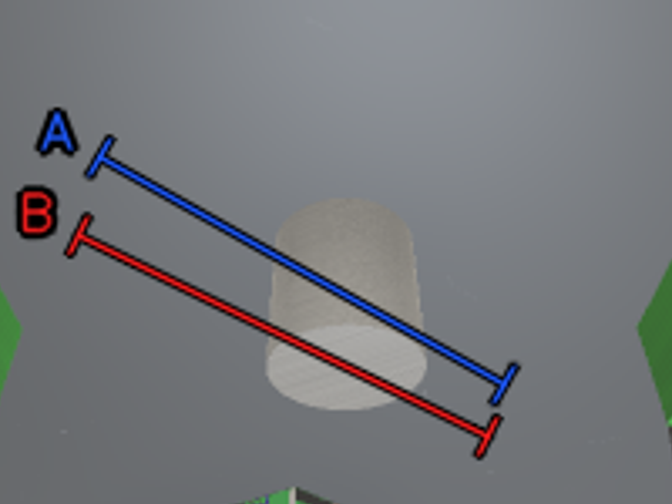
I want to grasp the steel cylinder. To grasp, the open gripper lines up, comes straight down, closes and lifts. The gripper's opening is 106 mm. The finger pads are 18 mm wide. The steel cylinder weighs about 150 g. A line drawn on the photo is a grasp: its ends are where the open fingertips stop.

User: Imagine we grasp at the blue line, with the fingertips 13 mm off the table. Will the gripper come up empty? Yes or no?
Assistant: No
